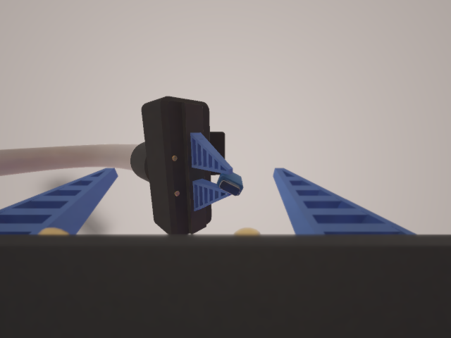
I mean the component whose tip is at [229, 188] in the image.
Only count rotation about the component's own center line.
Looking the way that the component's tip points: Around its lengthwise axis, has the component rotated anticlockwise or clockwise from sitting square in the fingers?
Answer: Anticlockwise

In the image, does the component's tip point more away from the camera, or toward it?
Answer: Toward
